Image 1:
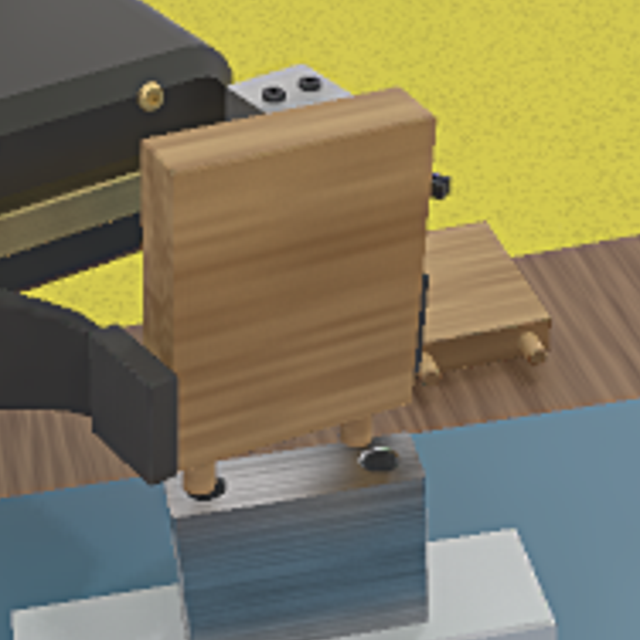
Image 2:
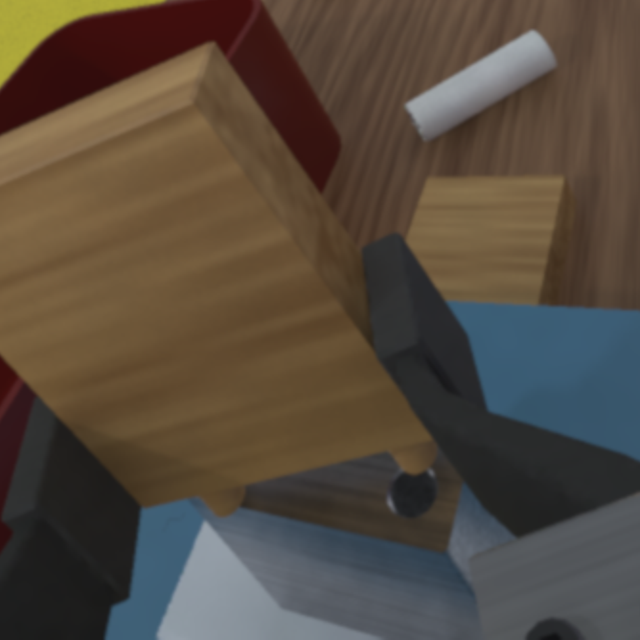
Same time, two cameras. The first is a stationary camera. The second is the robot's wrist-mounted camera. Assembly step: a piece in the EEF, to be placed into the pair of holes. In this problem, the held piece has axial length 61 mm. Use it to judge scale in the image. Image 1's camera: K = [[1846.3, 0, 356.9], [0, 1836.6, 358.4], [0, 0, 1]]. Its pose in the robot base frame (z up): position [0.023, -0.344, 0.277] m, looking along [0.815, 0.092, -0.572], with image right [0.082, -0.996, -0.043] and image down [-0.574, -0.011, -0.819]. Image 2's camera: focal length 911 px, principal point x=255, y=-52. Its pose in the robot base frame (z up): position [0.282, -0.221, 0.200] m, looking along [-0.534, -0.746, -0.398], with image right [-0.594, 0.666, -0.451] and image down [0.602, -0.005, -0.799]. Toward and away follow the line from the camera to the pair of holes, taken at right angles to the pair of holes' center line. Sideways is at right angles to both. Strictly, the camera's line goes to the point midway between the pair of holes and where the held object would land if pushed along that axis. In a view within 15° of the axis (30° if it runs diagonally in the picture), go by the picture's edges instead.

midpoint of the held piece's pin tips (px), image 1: x=278, y=463
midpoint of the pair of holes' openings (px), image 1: x=293, y=473
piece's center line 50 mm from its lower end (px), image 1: x=289, y=196
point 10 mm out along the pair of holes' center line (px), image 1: x=289, y=424
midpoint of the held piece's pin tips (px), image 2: x=321, y=479
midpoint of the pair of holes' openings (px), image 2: x=316, y=472
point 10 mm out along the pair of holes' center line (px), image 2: x=283, y=428
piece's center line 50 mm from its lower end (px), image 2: x=104, y=211
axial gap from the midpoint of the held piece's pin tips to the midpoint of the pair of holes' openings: 1.5 mm
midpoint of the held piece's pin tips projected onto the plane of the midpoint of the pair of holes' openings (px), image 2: x=326, y=485
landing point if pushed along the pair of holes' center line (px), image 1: x=279, y=470

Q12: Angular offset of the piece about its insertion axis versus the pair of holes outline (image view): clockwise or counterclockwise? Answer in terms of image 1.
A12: counterclockwise

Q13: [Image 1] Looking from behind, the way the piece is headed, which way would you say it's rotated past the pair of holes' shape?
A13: Counterclockwise.

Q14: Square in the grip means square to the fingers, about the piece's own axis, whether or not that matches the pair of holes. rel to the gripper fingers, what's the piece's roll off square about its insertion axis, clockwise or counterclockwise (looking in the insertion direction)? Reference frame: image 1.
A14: clockwise

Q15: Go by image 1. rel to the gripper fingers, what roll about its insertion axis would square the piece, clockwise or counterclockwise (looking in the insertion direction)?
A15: counterclockwise

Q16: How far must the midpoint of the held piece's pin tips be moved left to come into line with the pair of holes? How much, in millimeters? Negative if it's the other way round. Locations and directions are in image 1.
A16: -2.3

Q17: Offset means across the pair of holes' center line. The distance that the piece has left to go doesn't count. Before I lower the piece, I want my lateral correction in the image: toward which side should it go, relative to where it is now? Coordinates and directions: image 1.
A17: The right.

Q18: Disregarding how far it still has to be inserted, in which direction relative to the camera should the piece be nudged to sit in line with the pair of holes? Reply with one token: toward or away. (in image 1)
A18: toward

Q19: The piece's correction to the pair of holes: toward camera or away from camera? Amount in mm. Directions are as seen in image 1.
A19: Toward camera, 1.2 mm.

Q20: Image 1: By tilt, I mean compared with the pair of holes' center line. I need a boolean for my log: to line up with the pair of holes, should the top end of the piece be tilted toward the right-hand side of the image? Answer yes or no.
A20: no

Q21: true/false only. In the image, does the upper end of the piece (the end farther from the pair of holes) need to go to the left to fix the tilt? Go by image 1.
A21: true

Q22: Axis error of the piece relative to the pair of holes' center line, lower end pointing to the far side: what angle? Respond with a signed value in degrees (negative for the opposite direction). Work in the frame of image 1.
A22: 1

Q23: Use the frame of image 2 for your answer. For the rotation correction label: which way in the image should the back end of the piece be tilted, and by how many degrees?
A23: Right, 2°
